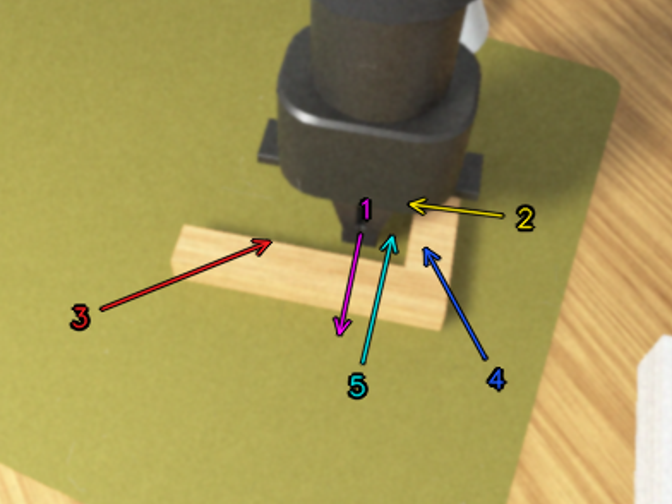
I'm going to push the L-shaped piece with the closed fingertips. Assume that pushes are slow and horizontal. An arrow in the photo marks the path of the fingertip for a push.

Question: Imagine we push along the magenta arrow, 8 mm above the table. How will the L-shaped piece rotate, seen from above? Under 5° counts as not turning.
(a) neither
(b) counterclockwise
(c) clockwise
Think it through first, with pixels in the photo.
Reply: The push goes from (360, 234) to (339, 333).
In the photo, it goes mostly down.
The center of mass is at (358, 251).
The push's line passes through the center of mass.
Pushing down, through the center of mass, slides it with almost no turn.
Answer: a
